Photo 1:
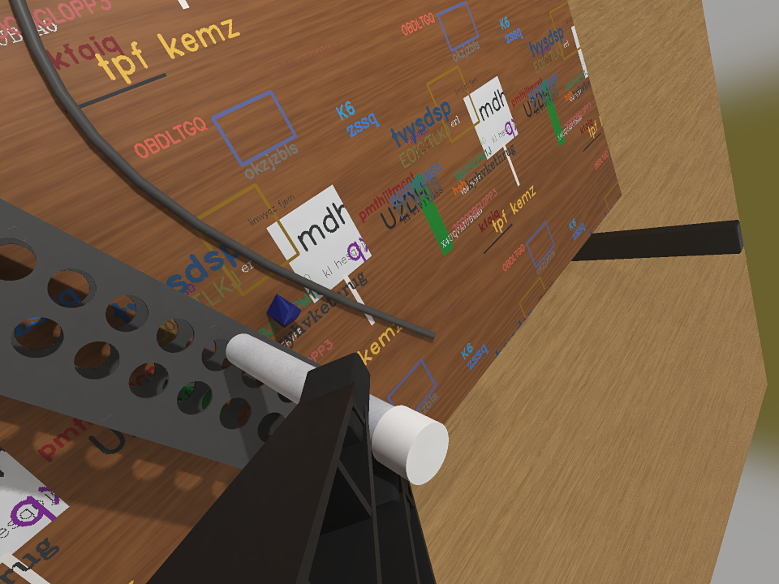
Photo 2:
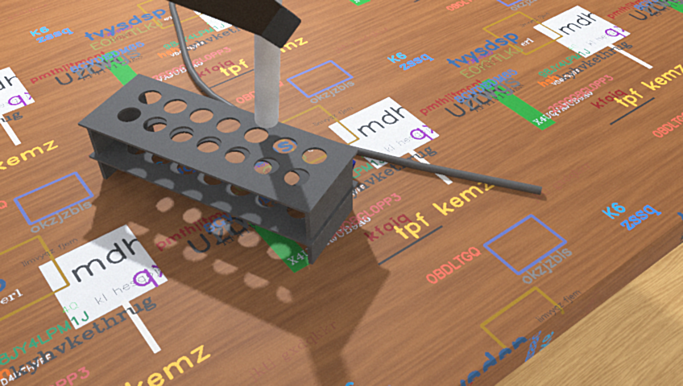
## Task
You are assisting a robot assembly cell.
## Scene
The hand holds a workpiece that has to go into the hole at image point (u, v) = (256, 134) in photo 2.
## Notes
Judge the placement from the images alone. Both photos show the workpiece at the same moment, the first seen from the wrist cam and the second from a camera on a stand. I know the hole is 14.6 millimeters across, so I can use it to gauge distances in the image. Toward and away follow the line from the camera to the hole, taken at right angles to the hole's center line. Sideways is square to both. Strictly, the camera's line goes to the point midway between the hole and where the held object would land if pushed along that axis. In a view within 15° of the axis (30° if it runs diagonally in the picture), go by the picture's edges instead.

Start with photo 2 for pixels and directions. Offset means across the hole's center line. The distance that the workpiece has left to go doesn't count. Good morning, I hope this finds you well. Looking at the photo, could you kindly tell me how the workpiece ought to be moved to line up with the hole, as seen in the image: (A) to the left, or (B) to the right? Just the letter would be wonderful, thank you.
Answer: A
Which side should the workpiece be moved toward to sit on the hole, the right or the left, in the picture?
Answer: left
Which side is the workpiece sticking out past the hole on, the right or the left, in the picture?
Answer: right
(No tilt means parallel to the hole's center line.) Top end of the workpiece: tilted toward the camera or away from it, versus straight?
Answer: Toward
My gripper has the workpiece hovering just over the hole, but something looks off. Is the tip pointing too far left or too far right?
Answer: Too far left.
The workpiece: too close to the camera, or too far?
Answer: Too far
